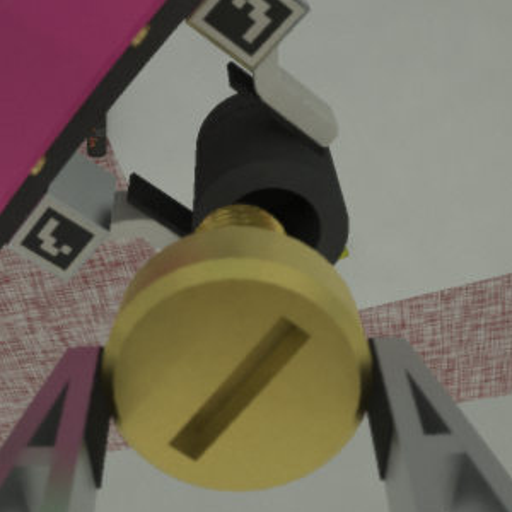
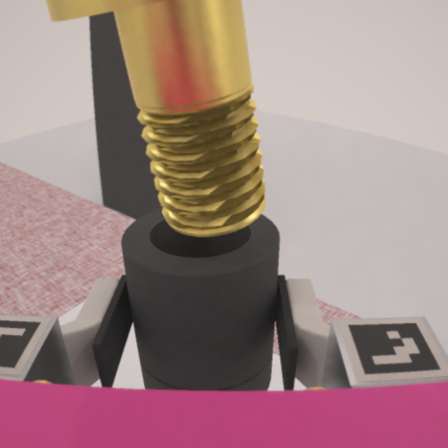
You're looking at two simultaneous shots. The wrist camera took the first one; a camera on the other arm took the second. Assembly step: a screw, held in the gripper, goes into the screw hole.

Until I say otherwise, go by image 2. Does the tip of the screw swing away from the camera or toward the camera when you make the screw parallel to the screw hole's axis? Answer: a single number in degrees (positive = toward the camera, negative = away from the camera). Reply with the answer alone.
8

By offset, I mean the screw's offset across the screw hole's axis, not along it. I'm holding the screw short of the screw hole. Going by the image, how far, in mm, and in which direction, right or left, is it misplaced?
3.2 mm, right

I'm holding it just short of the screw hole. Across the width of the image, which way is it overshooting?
To the right.

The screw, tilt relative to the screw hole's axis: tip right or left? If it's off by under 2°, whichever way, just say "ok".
Right

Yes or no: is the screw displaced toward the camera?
Yes

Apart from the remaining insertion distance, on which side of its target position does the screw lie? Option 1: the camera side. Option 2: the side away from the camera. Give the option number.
1
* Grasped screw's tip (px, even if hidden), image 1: [240, 249]
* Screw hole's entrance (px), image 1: [270, 232]
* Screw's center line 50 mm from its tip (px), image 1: [237, 375]
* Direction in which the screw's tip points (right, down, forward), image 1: [0.04, -0.44, 0.90]
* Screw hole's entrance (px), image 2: [200, 232]
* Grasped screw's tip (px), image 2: [215, 208]
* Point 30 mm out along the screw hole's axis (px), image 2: [195, 87]
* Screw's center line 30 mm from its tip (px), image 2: [186, 52]
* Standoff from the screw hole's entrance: 8.0 mm
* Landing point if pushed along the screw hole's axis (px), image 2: [216, 245]
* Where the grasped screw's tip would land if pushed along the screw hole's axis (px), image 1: [239, 228]

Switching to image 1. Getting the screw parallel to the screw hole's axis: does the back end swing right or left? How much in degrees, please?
Right, 1°
